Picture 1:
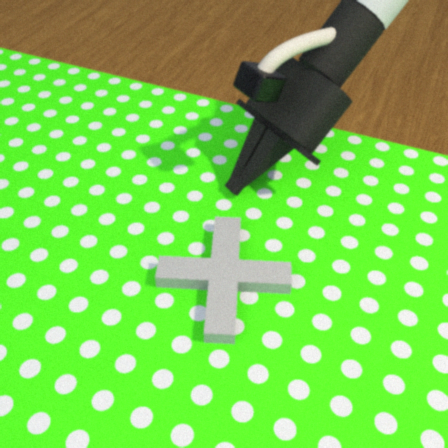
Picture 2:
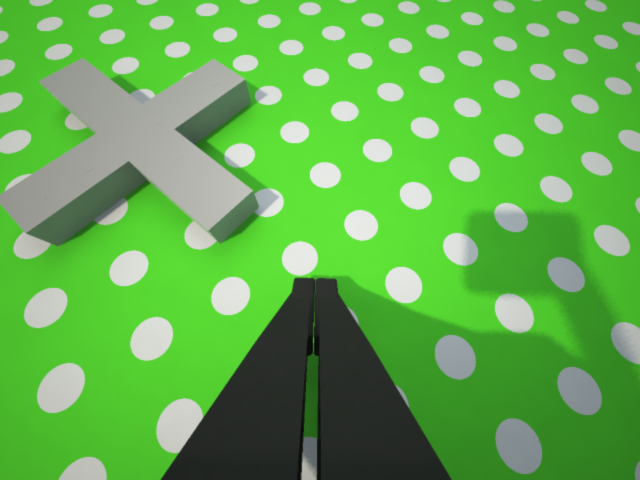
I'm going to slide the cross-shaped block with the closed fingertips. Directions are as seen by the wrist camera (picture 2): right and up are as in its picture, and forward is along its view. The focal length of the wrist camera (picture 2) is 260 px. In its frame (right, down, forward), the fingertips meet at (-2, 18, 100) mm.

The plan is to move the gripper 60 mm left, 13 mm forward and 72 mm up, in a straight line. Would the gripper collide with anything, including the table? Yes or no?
Yes
